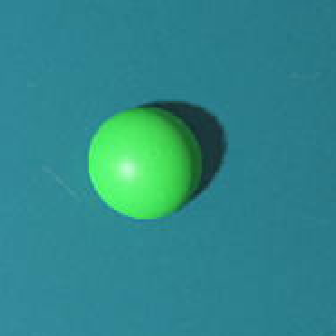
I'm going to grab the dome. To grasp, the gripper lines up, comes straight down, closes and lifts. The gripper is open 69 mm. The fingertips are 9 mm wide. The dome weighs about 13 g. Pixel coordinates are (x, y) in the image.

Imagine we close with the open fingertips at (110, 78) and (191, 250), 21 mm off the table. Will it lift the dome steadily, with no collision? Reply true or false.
false
